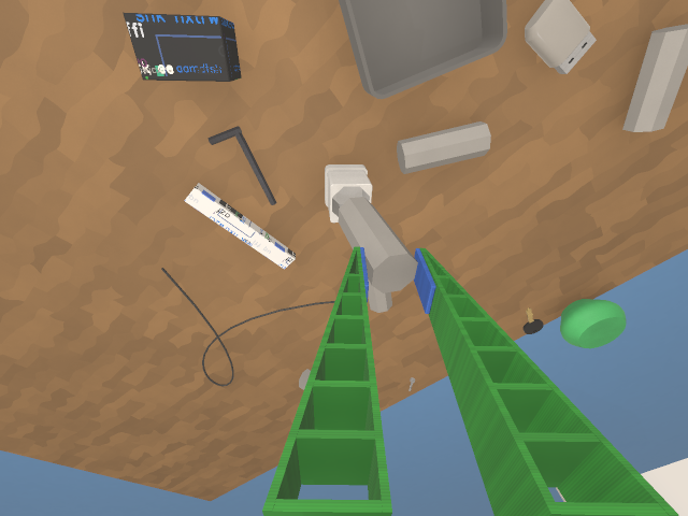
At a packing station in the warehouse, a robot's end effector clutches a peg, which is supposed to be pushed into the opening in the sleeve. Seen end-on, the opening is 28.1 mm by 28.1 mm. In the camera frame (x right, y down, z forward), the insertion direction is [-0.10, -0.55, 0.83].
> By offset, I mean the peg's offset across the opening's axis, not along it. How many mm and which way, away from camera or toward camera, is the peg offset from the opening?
3 mm toward the camera.
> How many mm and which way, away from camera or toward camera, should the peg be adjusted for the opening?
3 mm away from the camera.
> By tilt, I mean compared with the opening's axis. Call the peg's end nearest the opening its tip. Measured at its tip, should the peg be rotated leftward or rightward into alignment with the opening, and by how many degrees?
Rightward, 8.4°
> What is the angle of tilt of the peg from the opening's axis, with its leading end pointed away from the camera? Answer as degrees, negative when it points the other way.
-5.5
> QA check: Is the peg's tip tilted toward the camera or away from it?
The tip is tilted 5.5° toward the camera.
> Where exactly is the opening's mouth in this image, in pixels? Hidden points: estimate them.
(350,204)
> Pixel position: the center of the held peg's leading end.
(355,213)
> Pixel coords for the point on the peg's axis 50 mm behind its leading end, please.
(383,255)
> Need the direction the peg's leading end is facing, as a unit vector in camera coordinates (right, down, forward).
[-0.26, -0.57, 0.78]
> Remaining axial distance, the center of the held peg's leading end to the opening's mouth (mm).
24 mm
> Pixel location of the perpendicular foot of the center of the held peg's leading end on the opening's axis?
(355,218)
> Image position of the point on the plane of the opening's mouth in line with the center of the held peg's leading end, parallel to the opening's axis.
(351,199)
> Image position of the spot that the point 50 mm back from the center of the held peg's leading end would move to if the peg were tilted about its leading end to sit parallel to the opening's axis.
(368,253)
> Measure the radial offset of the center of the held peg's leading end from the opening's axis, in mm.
4 mm
